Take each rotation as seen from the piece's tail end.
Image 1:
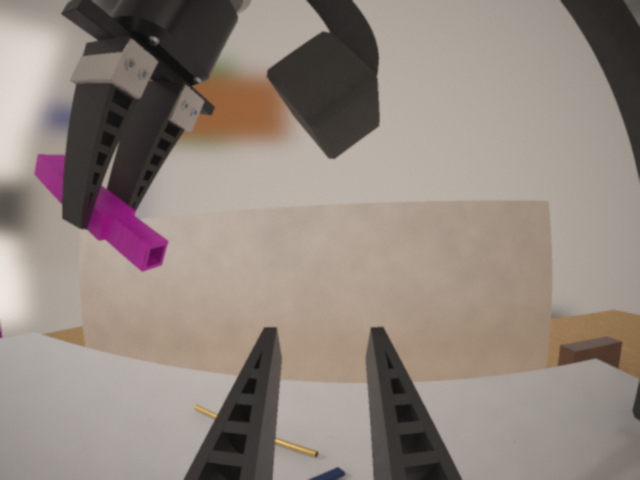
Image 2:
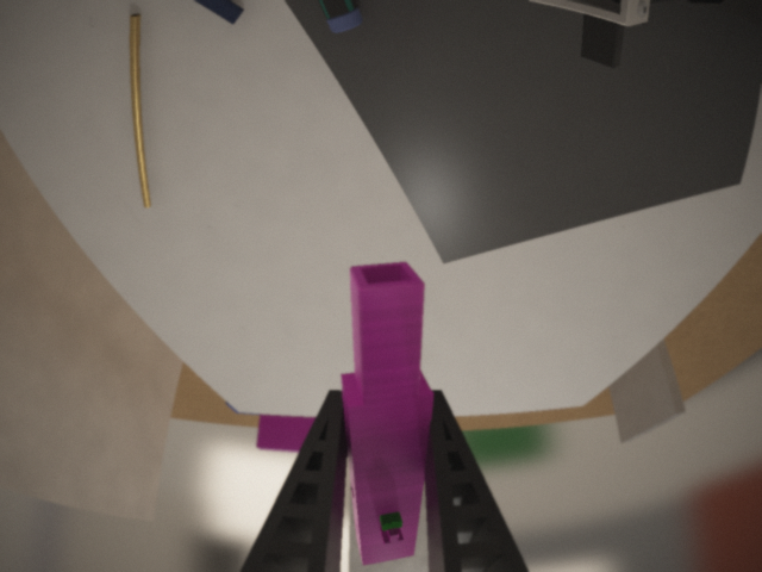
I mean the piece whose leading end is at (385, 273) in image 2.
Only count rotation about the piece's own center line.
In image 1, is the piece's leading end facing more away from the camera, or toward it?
Toward
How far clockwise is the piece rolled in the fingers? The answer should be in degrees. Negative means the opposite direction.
13.1
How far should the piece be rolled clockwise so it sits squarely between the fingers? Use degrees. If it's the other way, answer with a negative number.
-13.1
